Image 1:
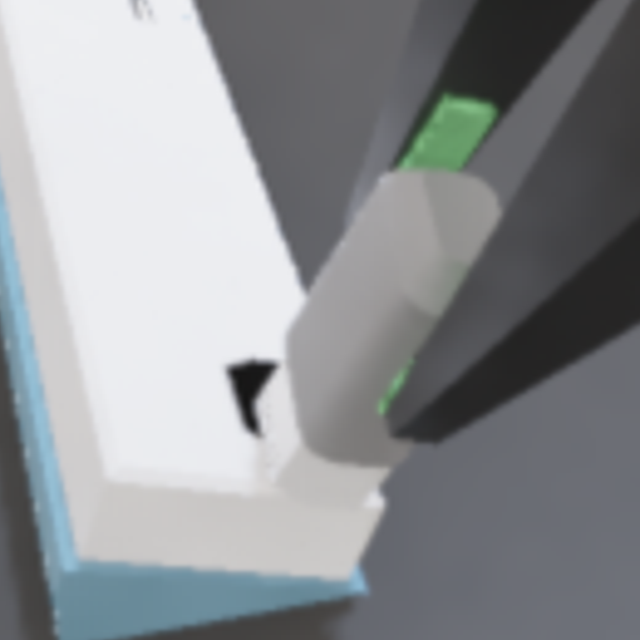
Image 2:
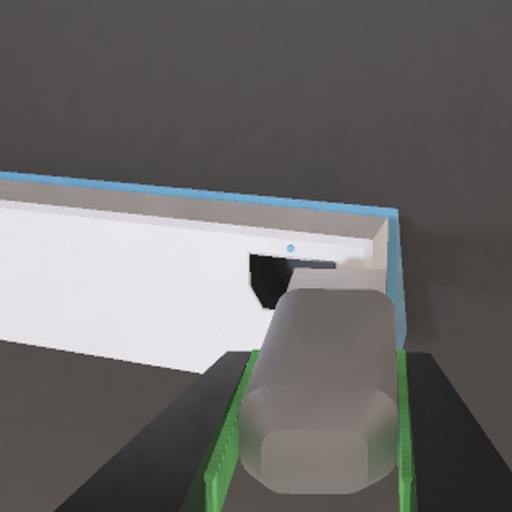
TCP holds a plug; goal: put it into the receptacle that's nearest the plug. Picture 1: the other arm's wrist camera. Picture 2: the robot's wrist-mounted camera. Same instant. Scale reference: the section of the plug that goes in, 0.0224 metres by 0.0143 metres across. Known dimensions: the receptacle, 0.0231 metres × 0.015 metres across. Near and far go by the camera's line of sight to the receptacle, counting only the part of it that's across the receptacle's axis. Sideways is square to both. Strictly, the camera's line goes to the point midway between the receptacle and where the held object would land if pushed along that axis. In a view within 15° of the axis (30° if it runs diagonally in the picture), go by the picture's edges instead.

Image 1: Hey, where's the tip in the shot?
(305,448)
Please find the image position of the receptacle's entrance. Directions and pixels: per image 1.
(276,403)
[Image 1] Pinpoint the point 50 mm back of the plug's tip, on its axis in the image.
(448,245)
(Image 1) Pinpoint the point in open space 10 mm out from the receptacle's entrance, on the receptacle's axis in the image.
(296,356)
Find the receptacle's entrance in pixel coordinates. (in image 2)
(291,285)
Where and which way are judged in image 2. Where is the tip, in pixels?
(340,295)
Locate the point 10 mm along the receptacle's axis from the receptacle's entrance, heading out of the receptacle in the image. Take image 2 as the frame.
(275,304)
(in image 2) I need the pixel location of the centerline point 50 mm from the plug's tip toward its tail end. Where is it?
(318,437)
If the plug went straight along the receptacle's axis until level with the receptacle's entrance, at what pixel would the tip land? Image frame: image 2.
(343,290)
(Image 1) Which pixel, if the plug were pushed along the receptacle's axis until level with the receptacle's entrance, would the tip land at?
(299,461)
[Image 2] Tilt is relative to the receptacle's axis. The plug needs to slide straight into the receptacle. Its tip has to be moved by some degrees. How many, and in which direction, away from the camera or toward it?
8 degrees, toward the camera.
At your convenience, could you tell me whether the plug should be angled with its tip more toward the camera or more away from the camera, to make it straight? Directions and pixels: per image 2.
Toward
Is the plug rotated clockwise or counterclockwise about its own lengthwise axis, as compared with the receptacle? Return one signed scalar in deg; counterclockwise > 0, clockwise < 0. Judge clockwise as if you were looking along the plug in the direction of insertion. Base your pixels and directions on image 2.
0
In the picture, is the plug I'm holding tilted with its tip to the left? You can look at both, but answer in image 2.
Yes
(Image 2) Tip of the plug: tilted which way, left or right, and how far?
11° to the left
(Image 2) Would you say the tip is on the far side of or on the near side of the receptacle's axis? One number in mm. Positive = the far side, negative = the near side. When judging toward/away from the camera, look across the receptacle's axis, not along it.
-8.5
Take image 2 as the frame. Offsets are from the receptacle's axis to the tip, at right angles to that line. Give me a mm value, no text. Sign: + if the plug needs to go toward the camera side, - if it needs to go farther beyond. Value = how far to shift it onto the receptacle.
-8.5
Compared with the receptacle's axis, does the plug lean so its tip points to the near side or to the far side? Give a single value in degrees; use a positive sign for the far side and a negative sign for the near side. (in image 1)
12
